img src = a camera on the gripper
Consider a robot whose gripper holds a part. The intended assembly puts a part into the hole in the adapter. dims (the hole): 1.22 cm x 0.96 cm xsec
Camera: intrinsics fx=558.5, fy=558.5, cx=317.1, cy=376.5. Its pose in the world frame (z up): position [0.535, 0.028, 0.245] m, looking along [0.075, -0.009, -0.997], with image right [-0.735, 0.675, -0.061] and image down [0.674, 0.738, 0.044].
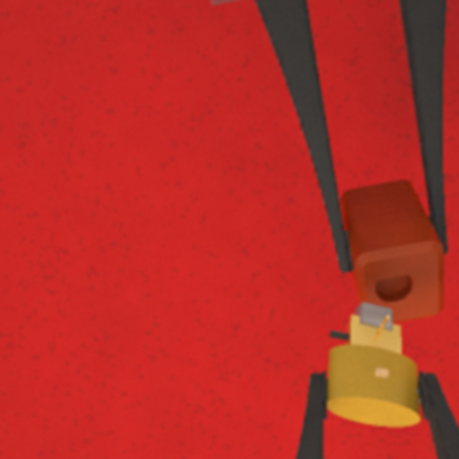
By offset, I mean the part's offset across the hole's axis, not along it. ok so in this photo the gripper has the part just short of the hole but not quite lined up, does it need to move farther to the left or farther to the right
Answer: farther to the right
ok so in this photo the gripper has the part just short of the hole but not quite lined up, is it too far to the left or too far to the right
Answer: too far to the left
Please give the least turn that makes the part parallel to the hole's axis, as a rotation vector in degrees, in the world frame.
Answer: [5, -12, 6]
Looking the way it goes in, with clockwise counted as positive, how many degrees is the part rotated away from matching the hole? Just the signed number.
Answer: +24
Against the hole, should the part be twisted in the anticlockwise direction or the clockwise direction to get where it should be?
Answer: anticlockwise
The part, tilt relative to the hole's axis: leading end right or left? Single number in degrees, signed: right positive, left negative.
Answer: 11
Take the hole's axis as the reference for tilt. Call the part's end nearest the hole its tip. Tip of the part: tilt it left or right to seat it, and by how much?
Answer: Left by 11°
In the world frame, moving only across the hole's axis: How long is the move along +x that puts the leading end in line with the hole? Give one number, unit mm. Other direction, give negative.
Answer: -7.1
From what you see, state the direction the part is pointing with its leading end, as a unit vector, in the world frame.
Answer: [-0.54, -0.56, -0.63]
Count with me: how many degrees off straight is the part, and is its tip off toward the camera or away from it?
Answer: 10 degrees, toward the camera.
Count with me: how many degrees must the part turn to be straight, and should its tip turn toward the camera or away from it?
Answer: 10 degrees, away from the camera.
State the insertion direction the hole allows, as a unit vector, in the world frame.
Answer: [-0.34, -0.54, -0.77]
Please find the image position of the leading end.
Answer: [373, 312]
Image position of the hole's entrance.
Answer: [394, 287]
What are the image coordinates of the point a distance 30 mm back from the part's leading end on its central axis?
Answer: [373, 390]
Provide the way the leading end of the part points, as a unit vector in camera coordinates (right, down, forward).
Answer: [0.06, -0.80, 0.59]
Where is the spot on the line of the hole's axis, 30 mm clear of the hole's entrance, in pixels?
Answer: [411, 343]
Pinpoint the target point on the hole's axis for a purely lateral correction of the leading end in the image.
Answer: [400, 307]
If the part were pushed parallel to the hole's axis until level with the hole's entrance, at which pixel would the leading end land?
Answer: [368, 291]
